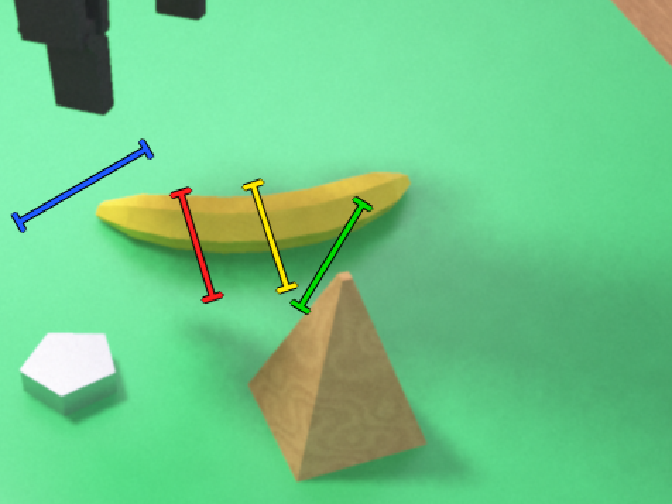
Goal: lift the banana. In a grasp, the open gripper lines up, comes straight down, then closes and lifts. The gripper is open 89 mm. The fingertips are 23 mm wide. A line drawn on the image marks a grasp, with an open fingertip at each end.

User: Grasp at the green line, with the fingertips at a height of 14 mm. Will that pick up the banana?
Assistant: No
